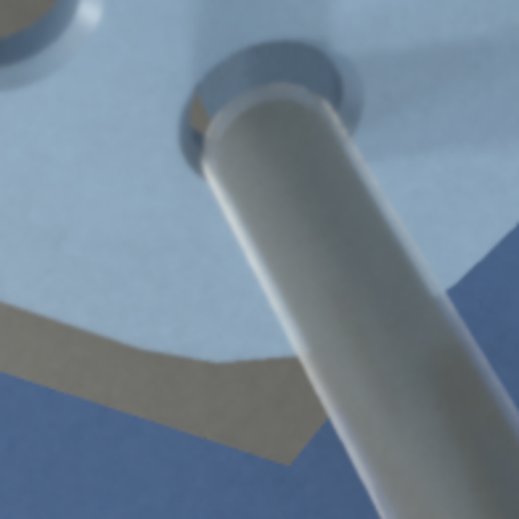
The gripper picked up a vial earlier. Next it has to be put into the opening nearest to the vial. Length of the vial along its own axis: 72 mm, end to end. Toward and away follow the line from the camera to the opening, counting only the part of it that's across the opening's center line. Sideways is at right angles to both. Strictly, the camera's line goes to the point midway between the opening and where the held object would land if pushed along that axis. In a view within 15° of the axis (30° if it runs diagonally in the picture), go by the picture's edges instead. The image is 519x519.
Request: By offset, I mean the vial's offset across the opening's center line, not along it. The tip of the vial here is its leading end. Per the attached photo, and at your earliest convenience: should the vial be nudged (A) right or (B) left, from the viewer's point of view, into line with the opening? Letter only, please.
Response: A
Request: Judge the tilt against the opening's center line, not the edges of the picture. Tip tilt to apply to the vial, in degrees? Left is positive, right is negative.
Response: -1.7°
